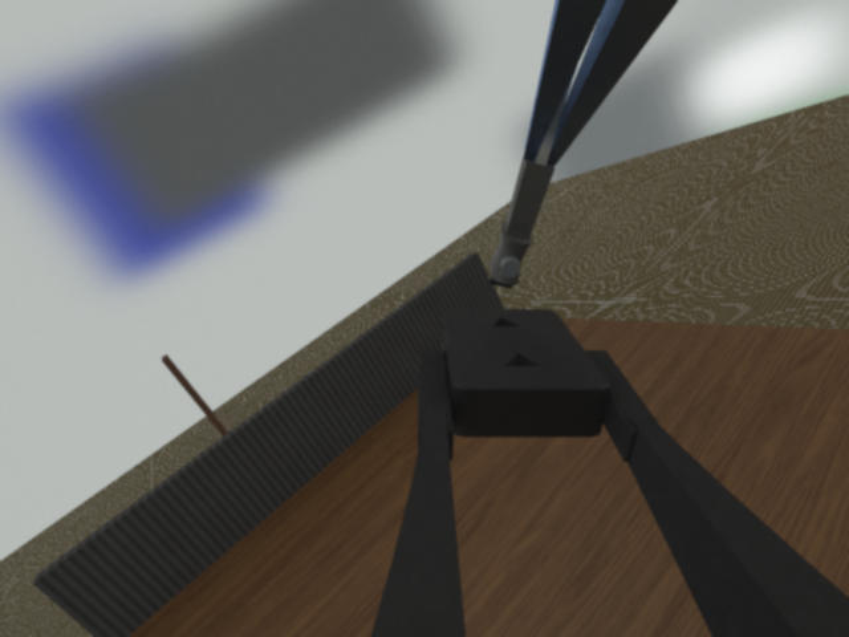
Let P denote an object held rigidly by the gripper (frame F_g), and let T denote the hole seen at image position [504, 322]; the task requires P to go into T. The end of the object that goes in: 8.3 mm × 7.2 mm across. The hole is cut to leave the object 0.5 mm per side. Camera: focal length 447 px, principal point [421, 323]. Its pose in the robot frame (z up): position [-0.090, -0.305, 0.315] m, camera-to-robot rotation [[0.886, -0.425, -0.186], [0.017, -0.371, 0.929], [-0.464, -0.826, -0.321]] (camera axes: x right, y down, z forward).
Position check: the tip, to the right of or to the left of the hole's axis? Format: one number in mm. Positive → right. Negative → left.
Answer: -2.7
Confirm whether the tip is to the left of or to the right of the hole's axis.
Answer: left
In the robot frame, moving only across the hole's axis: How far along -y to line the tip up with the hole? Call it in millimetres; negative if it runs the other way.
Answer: +10.3
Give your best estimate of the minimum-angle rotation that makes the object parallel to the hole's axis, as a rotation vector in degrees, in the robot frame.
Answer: [-8, -11, 4]
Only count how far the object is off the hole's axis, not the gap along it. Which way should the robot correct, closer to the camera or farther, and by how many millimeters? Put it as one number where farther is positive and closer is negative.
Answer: -10.0 mm
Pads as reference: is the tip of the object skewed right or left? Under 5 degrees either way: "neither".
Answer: neither
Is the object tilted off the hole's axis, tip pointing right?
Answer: no
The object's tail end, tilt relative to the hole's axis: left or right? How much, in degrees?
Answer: right, 12 degrees
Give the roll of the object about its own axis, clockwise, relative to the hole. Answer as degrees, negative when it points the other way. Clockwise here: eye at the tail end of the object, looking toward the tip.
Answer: +6
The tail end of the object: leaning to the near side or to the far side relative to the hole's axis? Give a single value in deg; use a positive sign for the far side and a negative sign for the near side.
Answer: -7
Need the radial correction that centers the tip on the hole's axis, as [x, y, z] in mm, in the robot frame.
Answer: [0.7, -10.3, -0.6]
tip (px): [500, 283]
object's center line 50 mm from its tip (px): [544, 142]
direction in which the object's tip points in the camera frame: [-0.19, 0.84, 0.51]
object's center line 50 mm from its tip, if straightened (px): [510, 137]
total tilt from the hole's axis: 14 degrees
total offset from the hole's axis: 10.4 mm
